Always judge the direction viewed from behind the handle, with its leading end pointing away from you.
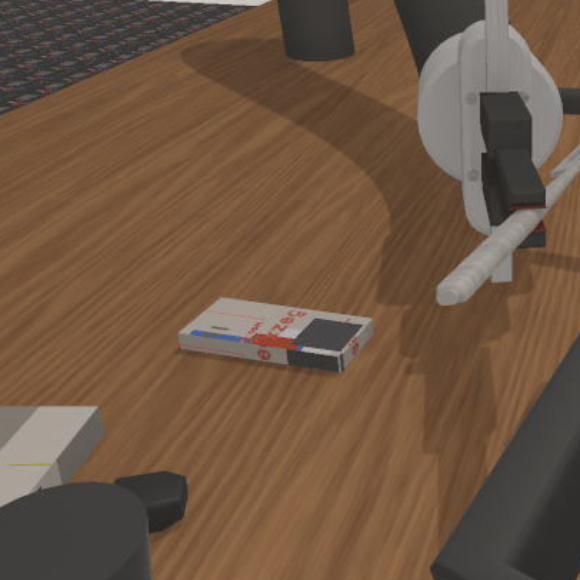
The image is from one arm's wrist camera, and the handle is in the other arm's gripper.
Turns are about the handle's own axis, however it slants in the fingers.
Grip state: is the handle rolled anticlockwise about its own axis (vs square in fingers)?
no
